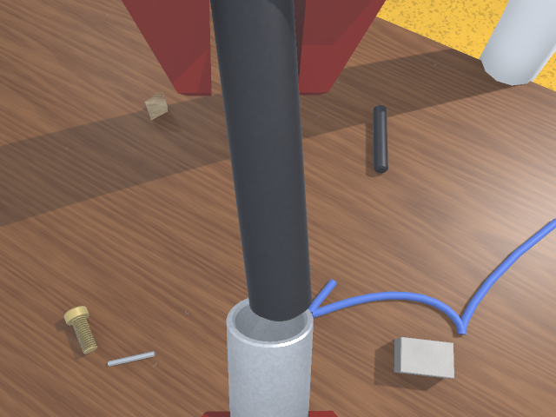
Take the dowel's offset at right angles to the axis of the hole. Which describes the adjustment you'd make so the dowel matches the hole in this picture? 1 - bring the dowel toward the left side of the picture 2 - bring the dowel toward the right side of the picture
1
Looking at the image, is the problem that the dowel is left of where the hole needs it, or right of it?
It's right of it.
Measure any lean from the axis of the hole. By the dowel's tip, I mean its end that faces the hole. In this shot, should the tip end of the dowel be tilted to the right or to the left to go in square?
It should be tilted to the left.
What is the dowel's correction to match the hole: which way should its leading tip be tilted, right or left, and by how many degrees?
Left, 5.5 degrees
